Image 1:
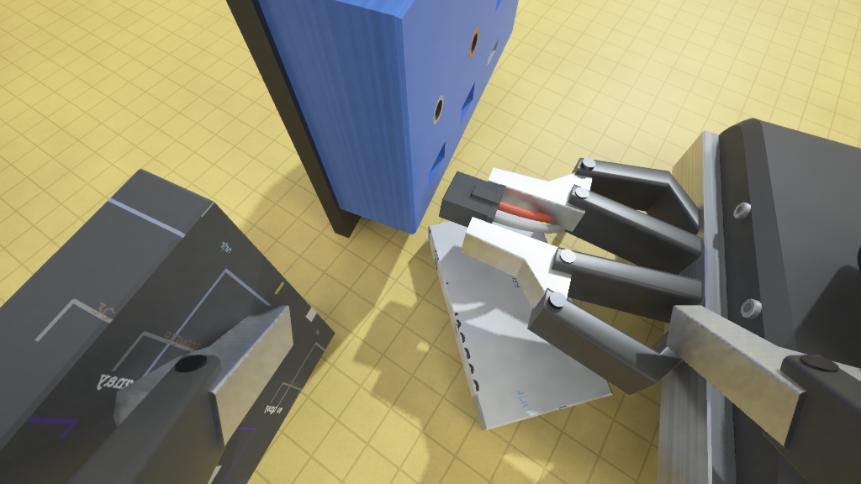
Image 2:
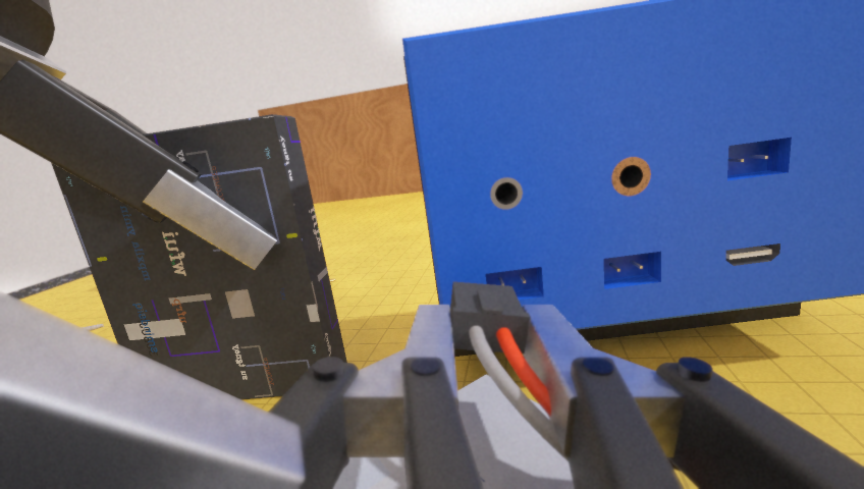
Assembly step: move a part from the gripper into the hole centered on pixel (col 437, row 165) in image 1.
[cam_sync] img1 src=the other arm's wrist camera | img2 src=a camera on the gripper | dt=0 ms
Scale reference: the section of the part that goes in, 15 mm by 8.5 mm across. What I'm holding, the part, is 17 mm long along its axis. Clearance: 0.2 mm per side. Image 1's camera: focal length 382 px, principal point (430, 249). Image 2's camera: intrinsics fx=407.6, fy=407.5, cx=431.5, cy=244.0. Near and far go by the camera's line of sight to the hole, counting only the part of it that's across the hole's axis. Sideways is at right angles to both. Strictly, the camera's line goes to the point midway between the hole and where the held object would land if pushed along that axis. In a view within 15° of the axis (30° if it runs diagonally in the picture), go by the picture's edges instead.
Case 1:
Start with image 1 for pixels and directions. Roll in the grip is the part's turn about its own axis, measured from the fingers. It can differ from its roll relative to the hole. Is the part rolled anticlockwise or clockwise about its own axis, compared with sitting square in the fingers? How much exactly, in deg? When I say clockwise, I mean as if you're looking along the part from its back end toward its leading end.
5° clockwise
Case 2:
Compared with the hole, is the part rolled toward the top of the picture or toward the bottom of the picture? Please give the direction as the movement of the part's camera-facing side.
up
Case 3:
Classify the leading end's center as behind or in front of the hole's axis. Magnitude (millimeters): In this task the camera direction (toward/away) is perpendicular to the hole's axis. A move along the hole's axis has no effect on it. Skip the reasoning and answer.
6 mm in front
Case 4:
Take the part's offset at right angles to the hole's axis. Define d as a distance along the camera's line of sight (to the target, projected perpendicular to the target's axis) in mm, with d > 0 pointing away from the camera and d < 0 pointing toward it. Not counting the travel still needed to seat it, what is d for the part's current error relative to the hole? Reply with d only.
-6
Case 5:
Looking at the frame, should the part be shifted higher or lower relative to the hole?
Higher
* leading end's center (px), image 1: (447, 193)
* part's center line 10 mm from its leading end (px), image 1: (475, 203)
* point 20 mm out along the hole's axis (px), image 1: (490, 182)
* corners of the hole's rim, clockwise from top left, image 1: (445, 140), (444, 157), (428, 189), (428, 173)
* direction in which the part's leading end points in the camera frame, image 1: [-0.93, -0.36, 0.13]
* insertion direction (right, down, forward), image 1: [-0.93, -0.34, 0.16]
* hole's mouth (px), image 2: (514, 285)
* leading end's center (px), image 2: (480, 298)
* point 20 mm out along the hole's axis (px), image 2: (531, 316)
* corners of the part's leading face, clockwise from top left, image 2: (452, 281), (511, 285), (507, 315), (449, 311)
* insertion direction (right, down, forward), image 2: [0.01, -0.25, 0.97]
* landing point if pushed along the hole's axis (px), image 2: (477, 287)
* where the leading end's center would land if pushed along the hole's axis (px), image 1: (425, 186)
